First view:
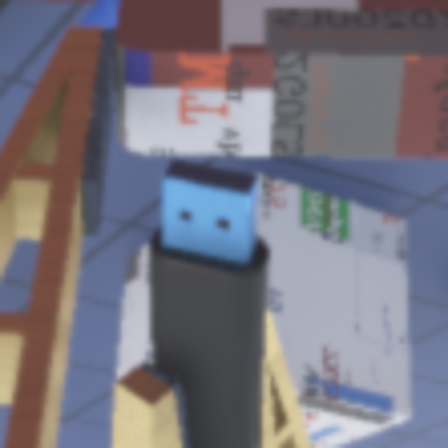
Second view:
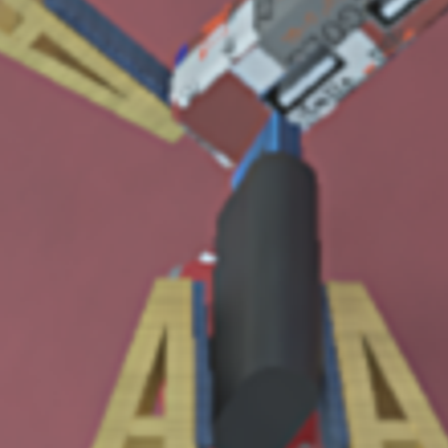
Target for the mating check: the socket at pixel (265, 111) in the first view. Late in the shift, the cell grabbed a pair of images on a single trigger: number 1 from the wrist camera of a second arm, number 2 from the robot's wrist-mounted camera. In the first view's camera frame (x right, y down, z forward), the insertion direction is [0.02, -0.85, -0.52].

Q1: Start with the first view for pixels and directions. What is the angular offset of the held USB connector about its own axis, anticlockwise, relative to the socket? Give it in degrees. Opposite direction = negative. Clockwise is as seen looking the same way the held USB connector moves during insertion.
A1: +17
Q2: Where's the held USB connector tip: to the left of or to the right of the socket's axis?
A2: Left
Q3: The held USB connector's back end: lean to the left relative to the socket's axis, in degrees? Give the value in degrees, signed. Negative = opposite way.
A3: 0
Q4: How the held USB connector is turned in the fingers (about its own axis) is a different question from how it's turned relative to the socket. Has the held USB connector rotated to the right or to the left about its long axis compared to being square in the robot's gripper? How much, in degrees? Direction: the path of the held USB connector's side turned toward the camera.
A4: 25° right
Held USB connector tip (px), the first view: [210, 176]
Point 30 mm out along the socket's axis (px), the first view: [258, 284]
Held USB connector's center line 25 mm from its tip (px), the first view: [208, 314]
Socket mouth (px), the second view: [302, 80]
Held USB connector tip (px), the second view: [267, 150]
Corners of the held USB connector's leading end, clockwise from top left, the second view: [273, 110], [302, 124], [261, 189], [232, 176]
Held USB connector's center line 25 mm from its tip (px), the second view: [265, 260]
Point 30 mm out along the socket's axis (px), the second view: [305, 202]
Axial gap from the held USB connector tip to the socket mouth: 10.7 mm
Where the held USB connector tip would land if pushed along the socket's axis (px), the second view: [267, 110]
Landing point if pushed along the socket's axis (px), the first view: [211, 110]
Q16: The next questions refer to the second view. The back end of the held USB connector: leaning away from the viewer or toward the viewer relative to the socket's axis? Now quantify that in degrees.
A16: 0°
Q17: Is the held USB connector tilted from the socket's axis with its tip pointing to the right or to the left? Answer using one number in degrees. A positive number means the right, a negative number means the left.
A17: 0
